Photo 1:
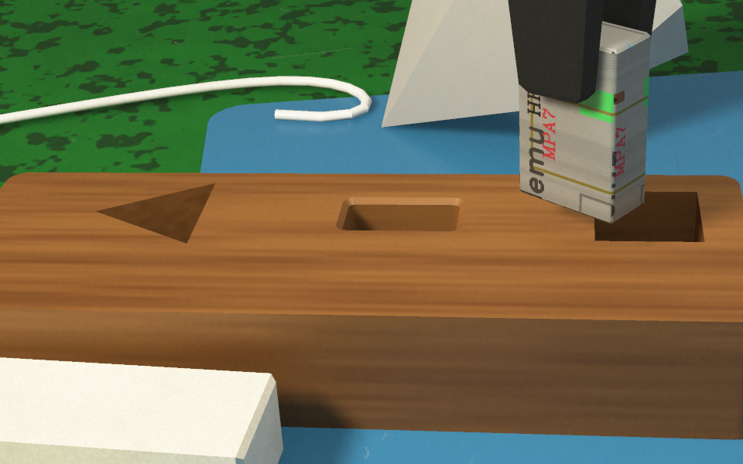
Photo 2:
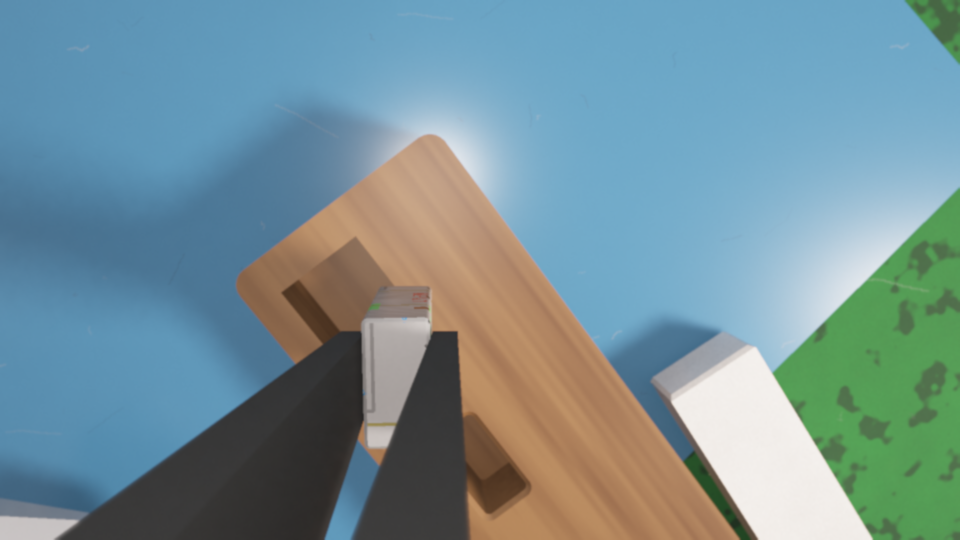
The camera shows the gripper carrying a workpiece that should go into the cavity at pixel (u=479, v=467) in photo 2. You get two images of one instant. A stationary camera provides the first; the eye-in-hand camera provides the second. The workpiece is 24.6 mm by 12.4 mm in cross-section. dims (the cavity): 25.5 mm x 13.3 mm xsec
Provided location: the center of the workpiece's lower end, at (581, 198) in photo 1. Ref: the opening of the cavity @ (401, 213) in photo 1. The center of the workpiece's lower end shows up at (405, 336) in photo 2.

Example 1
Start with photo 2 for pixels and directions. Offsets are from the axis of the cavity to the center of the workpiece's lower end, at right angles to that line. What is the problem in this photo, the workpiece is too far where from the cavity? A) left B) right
A
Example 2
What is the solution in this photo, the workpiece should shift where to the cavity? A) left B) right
B
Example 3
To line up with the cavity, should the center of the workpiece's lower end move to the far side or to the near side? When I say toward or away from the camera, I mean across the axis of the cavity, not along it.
Far side
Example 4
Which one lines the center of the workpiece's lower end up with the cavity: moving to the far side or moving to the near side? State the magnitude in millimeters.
36.9 mm to the far side
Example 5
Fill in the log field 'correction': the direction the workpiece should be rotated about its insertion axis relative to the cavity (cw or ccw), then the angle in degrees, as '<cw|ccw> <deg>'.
ccw 37
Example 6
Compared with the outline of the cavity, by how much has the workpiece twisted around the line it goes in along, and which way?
Clockwise, 37°.
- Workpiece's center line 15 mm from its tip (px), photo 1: (582, 134)
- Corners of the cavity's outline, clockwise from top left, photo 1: (349, 199), (459, 200), (455, 228), (340, 227)
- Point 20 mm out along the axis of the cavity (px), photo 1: (396, 133)
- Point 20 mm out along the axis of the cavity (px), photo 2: (484, 503)
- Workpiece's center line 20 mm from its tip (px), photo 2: (401, 358)
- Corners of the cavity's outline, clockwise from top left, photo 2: (428, 444), (470, 414), (529, 488), (488, 518)
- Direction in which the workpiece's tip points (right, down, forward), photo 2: [-0.07, -0.13, 0.99]
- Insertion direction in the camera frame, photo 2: [-0.07, -0.13, 0.99]
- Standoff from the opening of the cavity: 8.1 mm
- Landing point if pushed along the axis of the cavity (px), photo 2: (407, 329)
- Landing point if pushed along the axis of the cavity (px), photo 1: (580, 231)
